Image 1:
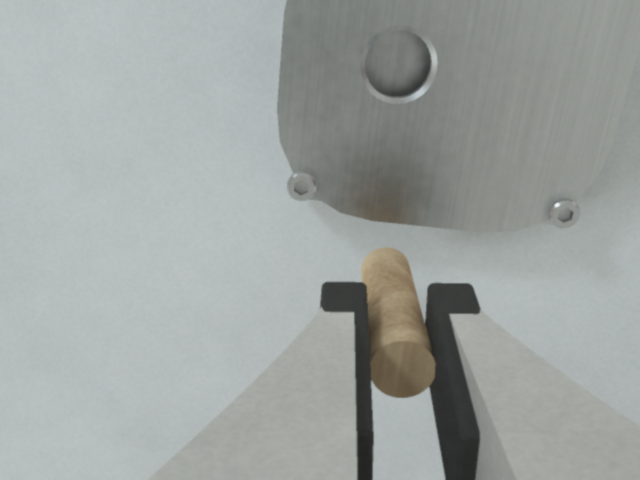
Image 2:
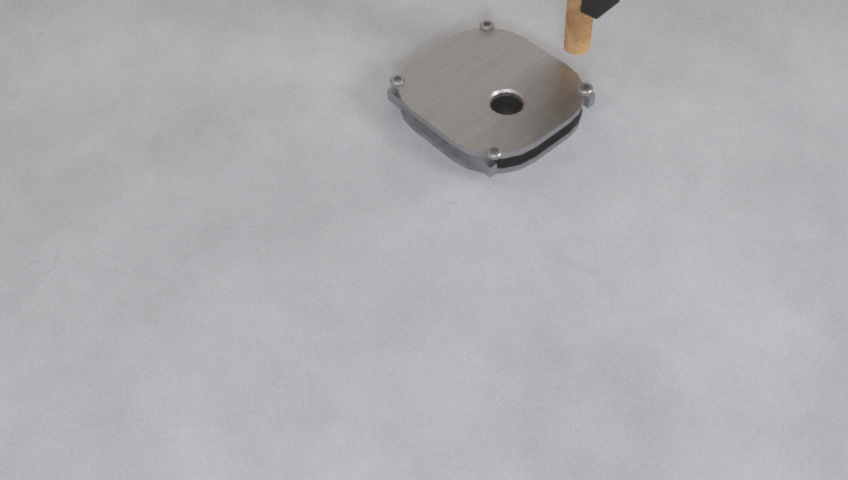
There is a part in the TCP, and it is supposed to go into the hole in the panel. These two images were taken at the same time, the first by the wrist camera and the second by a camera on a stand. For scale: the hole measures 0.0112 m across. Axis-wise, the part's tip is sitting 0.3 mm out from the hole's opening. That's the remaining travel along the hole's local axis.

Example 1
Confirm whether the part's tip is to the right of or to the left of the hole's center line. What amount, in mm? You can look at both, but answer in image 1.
10.1 mm left
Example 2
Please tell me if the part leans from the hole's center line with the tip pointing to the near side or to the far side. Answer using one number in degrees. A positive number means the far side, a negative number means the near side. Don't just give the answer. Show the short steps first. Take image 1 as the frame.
Tip at [385, 269]
30 mm back along its center line: [399, 352]
If it were straight, that would be at [397, 359]
The difference has a component of 6.6 px to the near side
At about 5.94 px/mm, that's 6.6 / 5.94 = 1.1 mm
Its back end leans asin(1.1 / 30) = 2° that way, so its tip points to the far side
Answer: 2
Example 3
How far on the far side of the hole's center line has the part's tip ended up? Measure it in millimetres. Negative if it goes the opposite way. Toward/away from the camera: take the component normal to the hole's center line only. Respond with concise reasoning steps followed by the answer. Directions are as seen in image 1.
Image 1: tip at [385, 269], hole at [398, 65]
Image 2: tip at [577, 46], hole at [506, 101]
Let g be the gap along the axis, d the offset away from image 1's camera, and s the offset to the right in image 1
s ≈ -10.1 mm
In image 1 it looks 31.5 mm out along the axis: 0.16 g + 0.95 d + 0.27 s = 31.5
In image 2 it looks 19.9 mm out along the axis: 0.74 g + 0.62 d + 0.27 s = 19.9
Solving: g = 0.5 mm, d = 36.0 mm
Answer: 36.0
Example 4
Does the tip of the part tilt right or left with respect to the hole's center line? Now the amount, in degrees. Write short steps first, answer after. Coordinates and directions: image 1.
Tip at [385, 269]
30 mm back along its center line: [399, 352]
If it were straight, that would be at [397, 359]
The difference has a component of 3.8 px right
At about 6.95 px/mm, that's 3.8 / 6.95 = 0.5 mm
Its back end leans asin(0.5 / 30) = 1° that way, so its tip points left
Answer: 1 deg left
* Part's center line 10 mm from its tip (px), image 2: [578, 23]
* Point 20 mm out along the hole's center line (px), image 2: [509, 54]
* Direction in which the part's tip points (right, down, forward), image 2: [0.08, 0.60, 0.80]
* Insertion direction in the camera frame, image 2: [0.04, 0.62, 0.78]
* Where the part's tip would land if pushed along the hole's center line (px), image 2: [576, 47]
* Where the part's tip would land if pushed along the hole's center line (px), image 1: [385, 269]
